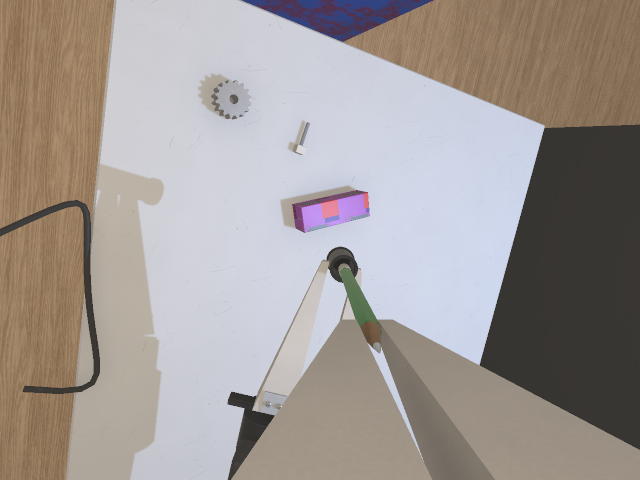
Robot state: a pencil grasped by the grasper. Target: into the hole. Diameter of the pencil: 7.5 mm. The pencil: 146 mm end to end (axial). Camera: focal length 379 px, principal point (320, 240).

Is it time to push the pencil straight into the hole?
Yes. It's lined up and straight, so push it straight in.
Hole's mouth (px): (343, 268)
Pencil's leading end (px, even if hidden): (343, 268)
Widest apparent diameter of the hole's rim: 21 px
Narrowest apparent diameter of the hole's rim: 20 px
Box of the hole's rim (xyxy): [333, 258, 354, 279]
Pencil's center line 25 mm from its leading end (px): (346, 275)
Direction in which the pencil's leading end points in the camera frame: [0.00, -0.08, 1.00]
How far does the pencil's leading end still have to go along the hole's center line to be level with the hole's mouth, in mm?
Can't tell exactly when looking along the axis: roughly 0 to 13 mm. A side view would settle it.
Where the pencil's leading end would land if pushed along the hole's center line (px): (343, 268)
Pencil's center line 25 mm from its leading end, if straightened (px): (346, 275)
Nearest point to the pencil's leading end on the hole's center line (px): (343, 268)
